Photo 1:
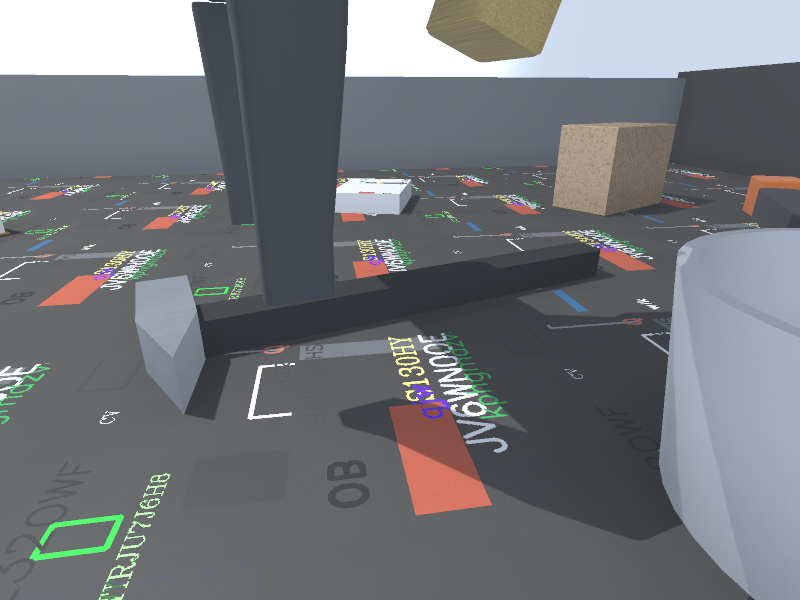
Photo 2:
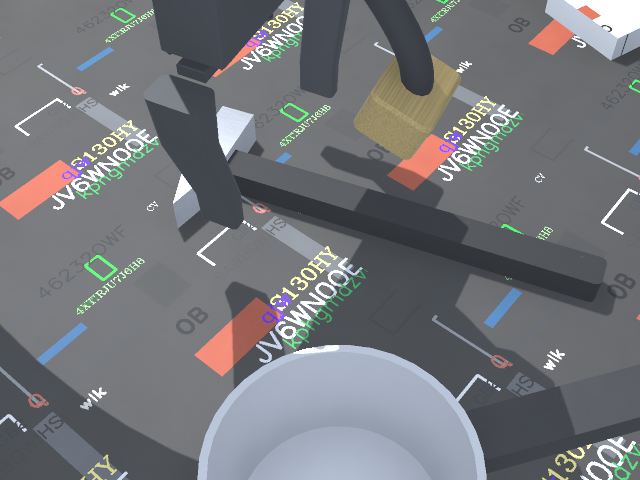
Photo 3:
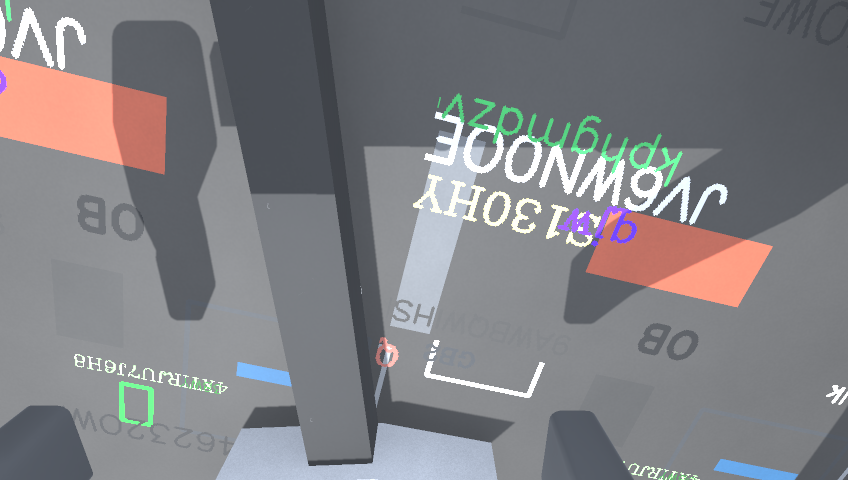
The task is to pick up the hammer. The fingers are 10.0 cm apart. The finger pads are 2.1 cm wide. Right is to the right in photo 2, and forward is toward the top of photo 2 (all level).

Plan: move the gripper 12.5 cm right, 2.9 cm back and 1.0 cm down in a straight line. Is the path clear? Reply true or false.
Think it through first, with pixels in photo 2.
Path of the gripper's tip: (274, 148) to (509, 199)
Height above the table: 3.8 cm to 2.9 cm
Nothing is in the way.
Answer: true
